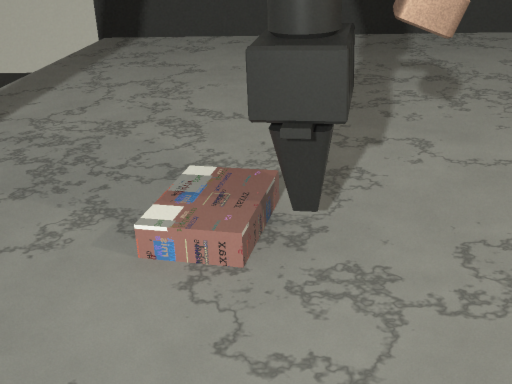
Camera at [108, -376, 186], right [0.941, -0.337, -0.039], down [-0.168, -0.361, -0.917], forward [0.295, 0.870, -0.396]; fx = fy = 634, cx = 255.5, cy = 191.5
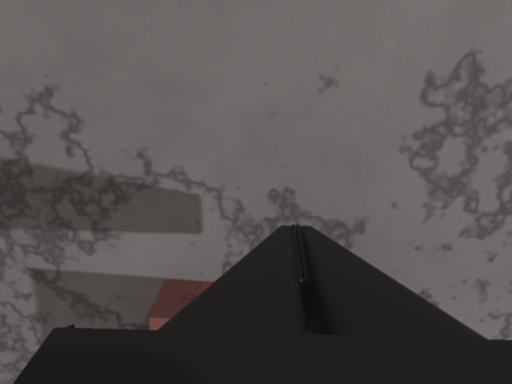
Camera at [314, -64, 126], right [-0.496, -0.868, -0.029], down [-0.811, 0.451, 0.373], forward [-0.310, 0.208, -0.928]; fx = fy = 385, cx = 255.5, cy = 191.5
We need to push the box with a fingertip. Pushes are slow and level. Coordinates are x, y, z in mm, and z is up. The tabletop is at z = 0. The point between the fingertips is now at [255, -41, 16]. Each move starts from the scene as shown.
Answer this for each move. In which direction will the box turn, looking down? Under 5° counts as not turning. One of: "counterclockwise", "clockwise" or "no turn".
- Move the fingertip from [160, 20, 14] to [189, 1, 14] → no turn
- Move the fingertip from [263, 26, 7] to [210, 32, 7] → counterclockwise
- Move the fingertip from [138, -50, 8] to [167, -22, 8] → clockwise
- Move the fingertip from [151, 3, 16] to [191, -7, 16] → no turn
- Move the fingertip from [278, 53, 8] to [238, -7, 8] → clockwise
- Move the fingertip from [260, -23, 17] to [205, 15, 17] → counterclockwise
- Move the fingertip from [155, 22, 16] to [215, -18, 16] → no turn
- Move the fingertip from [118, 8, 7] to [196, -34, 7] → counterclockwise
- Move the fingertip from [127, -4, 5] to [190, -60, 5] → counterclockwise
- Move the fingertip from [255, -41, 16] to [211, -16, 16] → no turn
